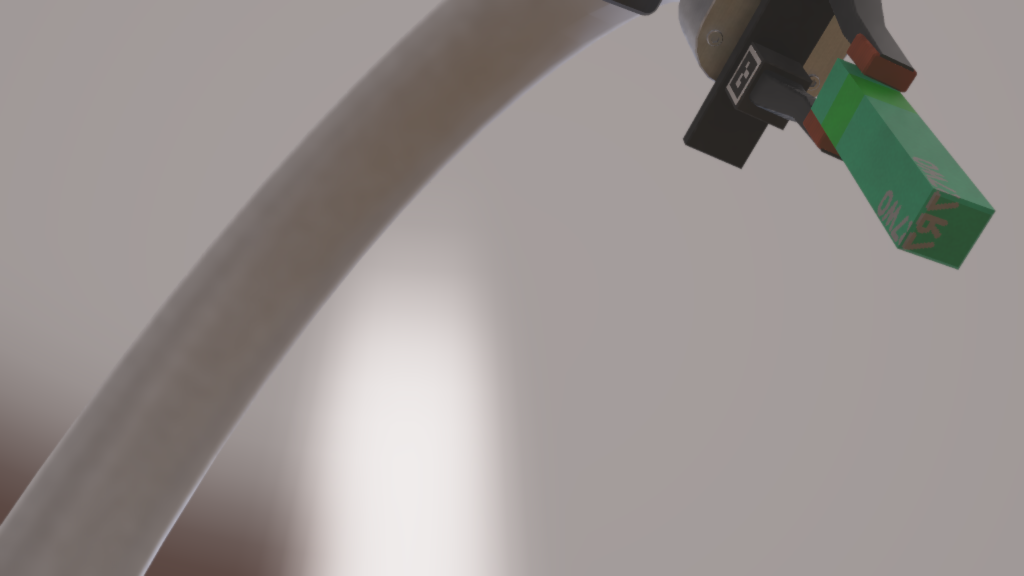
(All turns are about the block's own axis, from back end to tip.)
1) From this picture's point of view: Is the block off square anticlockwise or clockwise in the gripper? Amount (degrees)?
anticlockwise, 4°
